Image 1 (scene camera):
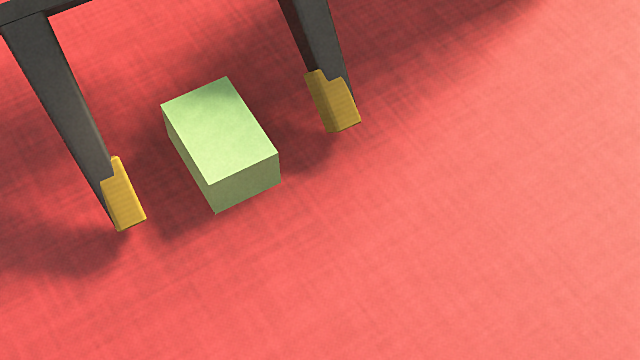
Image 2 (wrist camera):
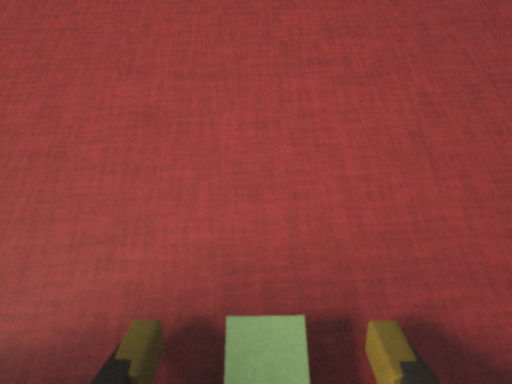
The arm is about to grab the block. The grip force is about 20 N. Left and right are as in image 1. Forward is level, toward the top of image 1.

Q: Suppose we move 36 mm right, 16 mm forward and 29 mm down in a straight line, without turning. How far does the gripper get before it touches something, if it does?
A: About 6 mm
